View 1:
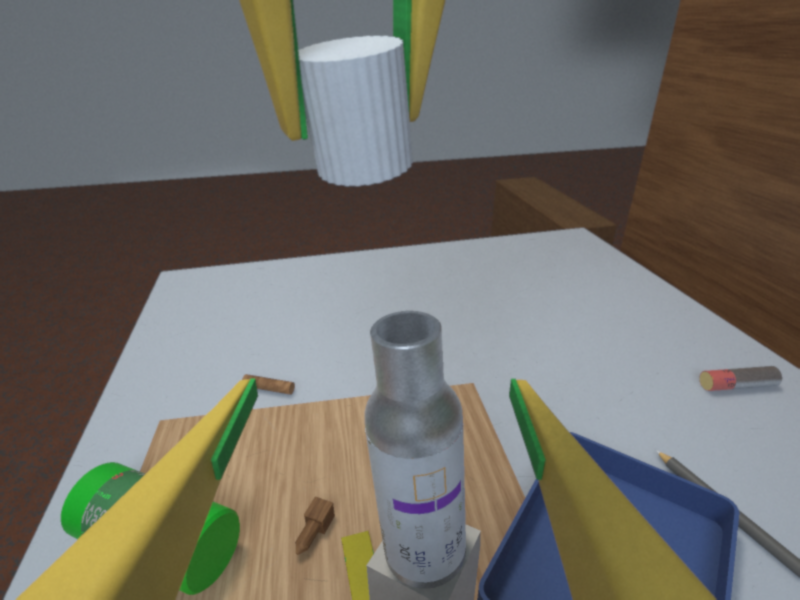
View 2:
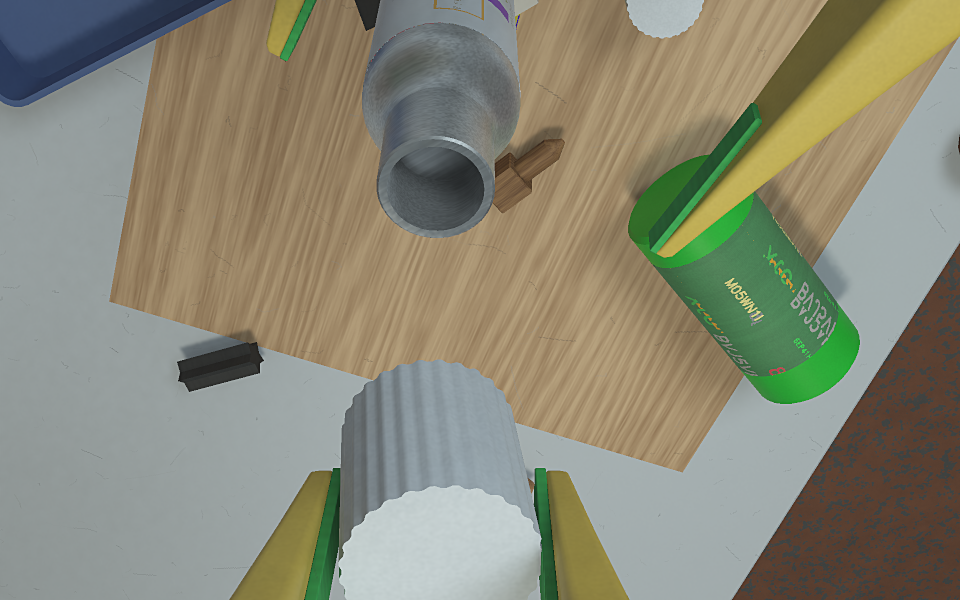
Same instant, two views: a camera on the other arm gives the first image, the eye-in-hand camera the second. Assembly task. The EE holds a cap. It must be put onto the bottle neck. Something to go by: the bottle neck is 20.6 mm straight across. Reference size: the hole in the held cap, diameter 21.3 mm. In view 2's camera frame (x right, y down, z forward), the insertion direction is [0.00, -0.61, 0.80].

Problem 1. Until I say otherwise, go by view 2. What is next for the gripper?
Tilt the cap's back end 5.3° left and 9.1° away from the camera, pivoting on its leading end. Move the cap 1.2 mm left and 15.4 mm toward the camera. Then guide it straight on.
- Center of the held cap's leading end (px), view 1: (365, 164)
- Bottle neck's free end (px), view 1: (405, 327)
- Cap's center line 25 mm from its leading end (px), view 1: (349, 63)
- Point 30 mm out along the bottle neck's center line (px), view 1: (396, 227)
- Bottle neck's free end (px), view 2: (435, 189)
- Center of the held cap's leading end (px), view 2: (428, 433)
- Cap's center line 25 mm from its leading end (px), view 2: (440, 549)
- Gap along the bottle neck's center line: 43.6 mm
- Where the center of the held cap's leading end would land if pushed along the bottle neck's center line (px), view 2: (438, 263)
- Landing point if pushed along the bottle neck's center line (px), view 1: (381, 306)
